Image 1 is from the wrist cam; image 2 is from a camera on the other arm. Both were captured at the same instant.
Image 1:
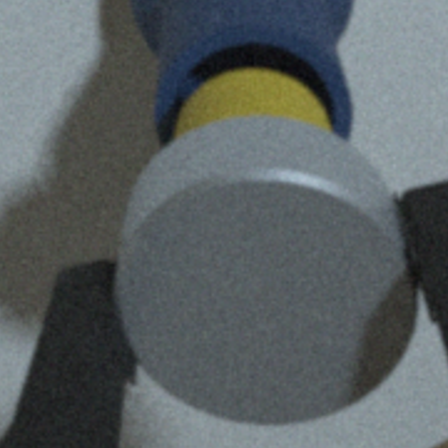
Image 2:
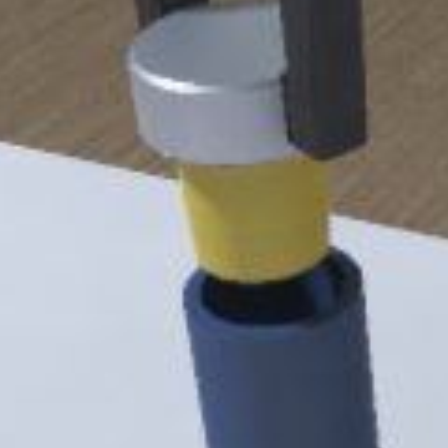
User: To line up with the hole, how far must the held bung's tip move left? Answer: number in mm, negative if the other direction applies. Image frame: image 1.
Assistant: -0.4
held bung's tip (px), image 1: (252, 139)
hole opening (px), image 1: (253, 116)
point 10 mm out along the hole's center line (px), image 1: (255, 144)
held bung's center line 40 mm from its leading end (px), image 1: (264, 287)
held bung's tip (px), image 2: (263, 244)
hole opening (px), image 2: (272, 285)
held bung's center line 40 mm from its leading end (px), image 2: (240, 60)
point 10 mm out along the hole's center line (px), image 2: (267, 242)
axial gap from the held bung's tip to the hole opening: 10.1 mm
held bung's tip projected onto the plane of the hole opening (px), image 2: (268, 288)
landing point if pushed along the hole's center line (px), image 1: (250, 111)
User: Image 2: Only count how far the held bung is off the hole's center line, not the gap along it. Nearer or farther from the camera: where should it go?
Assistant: farther
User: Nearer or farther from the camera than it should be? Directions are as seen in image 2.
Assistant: nearer
